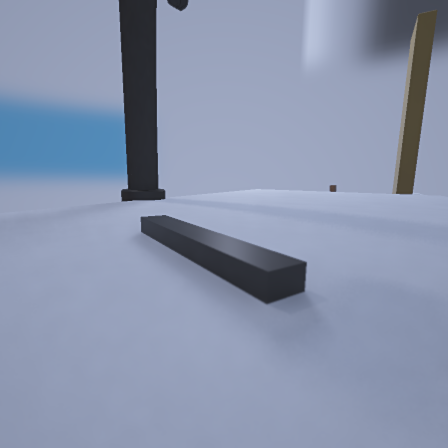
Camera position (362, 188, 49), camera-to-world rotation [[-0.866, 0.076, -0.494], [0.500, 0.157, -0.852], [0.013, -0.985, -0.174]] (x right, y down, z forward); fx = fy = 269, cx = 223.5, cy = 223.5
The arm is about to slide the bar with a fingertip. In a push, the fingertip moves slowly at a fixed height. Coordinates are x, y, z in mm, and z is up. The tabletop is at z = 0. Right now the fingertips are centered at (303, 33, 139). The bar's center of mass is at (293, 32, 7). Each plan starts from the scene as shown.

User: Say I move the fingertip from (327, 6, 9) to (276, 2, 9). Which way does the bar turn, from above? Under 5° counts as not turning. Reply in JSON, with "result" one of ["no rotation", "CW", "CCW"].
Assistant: {"result": "CW"}

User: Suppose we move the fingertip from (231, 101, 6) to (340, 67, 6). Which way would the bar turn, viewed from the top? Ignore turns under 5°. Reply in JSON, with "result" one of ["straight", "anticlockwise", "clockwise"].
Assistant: {"result": "clockwise"}

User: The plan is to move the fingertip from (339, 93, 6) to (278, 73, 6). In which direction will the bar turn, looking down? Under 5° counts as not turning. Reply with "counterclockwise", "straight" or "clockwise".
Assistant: counterclockwise

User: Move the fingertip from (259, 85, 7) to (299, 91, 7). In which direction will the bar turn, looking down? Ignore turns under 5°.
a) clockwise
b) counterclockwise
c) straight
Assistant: a

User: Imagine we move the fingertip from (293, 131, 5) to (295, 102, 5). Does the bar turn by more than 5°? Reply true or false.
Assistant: false

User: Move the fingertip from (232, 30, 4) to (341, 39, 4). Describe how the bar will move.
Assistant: It slides, and turns clockwise by about 35° (seen from above).

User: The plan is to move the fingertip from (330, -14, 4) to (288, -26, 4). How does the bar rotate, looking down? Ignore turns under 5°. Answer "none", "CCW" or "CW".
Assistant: CW

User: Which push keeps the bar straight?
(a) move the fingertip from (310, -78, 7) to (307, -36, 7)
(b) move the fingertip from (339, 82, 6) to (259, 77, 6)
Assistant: (a)

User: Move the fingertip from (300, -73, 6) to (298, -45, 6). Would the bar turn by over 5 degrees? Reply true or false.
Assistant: false

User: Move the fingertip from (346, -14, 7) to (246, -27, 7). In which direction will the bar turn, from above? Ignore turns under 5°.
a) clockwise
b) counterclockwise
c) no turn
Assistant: a
